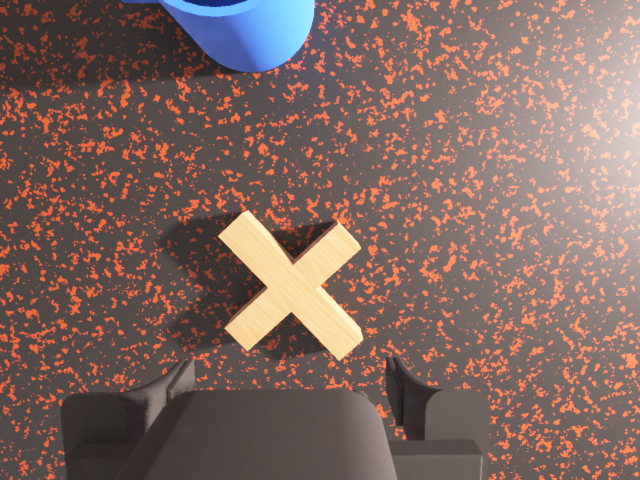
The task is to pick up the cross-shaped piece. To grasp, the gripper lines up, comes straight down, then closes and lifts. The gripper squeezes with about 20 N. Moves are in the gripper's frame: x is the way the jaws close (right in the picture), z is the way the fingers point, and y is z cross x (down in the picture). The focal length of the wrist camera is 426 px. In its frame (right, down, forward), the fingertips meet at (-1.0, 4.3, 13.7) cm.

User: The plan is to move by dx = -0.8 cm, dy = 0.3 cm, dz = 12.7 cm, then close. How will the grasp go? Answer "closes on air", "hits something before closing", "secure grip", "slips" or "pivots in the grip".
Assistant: secure grip

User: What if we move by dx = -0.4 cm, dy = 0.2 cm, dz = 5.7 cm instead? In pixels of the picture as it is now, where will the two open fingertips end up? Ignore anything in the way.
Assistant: (222, 322) and (356, 321)
